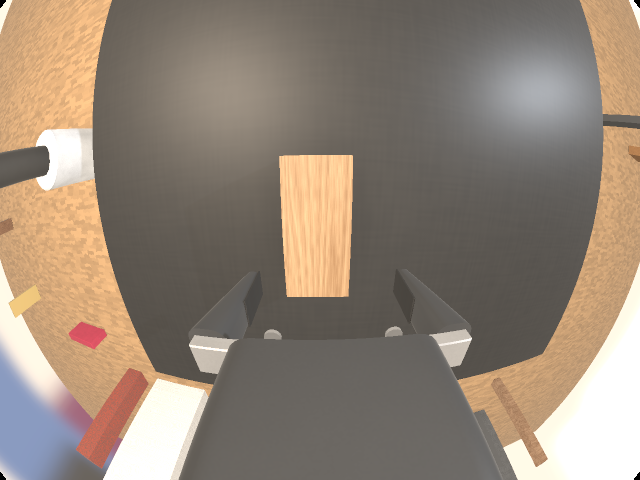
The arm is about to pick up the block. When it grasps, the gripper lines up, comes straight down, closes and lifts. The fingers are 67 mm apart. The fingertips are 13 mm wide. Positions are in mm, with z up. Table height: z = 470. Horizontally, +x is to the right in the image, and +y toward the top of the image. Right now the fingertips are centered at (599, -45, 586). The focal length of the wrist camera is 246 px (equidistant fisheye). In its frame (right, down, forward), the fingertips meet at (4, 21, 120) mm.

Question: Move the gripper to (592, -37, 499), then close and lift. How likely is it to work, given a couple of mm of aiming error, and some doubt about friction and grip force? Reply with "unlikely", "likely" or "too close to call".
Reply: likely

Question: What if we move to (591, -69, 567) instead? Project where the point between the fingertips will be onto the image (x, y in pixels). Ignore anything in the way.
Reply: (315, 303)

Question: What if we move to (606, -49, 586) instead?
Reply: (343, 290)
